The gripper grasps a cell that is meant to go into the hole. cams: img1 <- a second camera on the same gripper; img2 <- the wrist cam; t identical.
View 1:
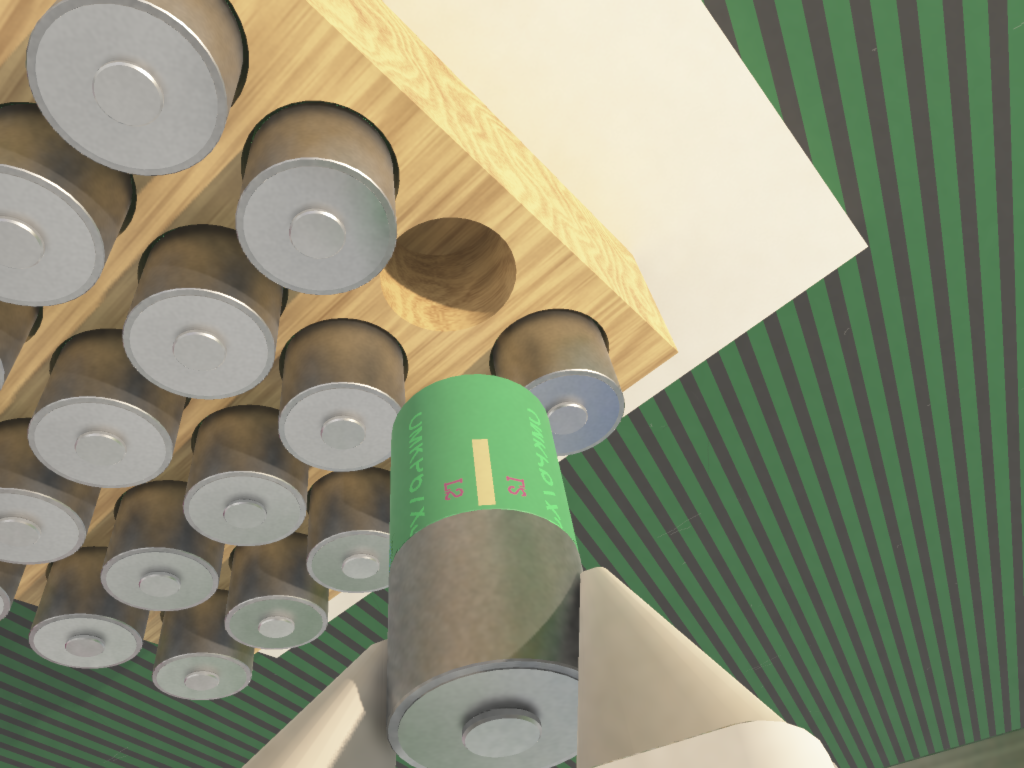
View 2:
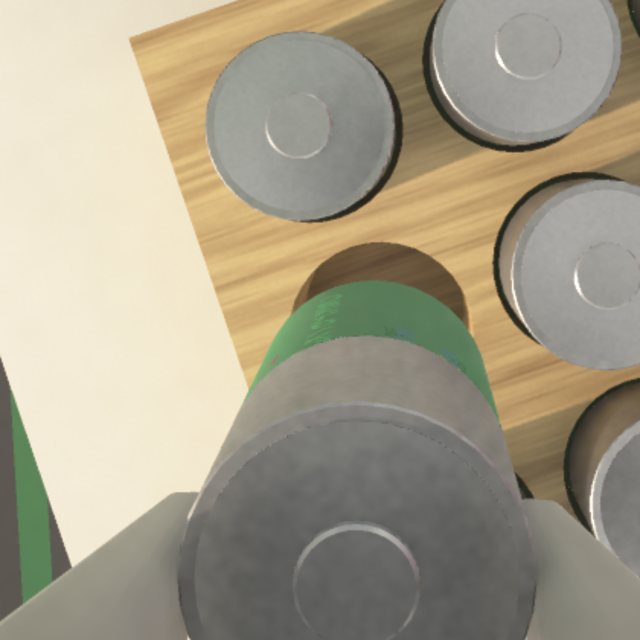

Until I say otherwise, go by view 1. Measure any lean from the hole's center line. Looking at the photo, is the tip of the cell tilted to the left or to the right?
To the right.

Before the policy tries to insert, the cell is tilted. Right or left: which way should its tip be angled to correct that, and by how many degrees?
Left, 2 degrees

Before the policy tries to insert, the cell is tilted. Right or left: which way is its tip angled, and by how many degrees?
Right, 2 degrees

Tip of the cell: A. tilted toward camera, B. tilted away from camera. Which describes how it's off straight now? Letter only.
B

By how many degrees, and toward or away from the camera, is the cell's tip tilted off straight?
4 degrees, away from the camera.

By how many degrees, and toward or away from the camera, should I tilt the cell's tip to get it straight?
4 degrees, toward the camera.
